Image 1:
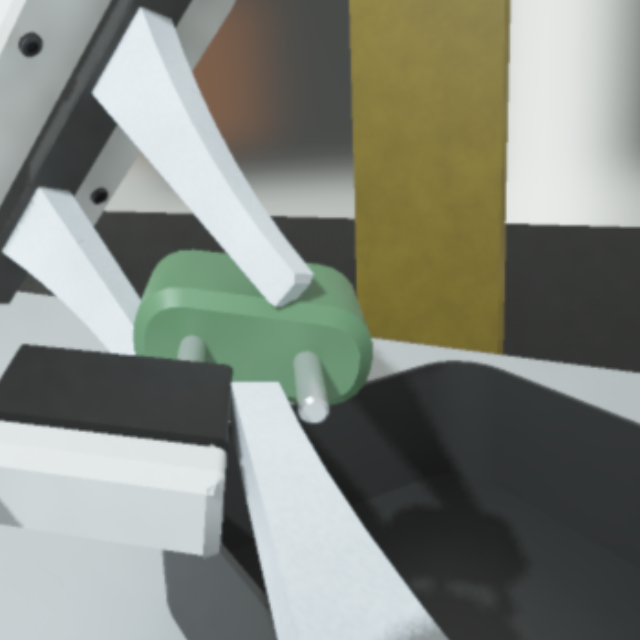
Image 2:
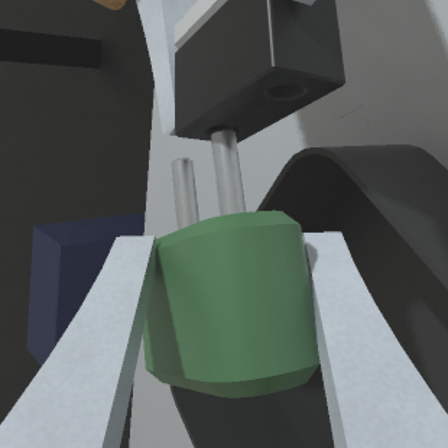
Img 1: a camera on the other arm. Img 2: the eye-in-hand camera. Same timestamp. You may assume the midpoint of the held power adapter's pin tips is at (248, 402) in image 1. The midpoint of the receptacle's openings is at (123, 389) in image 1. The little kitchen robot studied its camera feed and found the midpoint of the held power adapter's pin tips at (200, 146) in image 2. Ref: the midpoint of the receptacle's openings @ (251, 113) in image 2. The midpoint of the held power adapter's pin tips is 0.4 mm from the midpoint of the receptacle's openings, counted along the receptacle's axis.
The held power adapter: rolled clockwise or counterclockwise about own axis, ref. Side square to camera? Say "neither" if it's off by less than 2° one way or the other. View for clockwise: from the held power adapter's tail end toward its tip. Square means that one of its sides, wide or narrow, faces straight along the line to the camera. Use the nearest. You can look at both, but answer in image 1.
Counterclockwise

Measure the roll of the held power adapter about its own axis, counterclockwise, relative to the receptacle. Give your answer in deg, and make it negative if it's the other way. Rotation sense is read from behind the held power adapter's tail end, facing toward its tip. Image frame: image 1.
+3

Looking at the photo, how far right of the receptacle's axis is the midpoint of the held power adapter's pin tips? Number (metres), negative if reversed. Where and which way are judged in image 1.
+0.0185

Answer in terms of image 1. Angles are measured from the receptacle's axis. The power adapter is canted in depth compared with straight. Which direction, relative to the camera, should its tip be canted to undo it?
Away from the camera

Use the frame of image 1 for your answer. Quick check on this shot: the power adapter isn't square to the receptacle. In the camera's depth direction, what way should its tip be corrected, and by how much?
Away from the camera, 5°

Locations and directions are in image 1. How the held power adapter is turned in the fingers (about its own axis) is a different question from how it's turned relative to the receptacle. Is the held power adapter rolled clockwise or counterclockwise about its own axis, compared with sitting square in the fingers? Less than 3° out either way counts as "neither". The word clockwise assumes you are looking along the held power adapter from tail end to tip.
Clockwise

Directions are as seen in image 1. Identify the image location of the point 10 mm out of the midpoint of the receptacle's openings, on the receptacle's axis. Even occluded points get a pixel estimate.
(135, 353)

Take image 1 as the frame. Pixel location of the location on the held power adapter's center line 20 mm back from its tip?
(249, 341)

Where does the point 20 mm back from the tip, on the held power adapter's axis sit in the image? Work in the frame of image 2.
(213, 255)

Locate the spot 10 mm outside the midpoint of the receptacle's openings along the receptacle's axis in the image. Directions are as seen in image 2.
(255, 174)

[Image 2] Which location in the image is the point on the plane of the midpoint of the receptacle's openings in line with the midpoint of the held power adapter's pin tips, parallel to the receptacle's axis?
(200, 145)

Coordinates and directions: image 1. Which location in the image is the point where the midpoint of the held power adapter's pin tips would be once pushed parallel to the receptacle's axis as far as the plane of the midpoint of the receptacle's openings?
(248, 404)
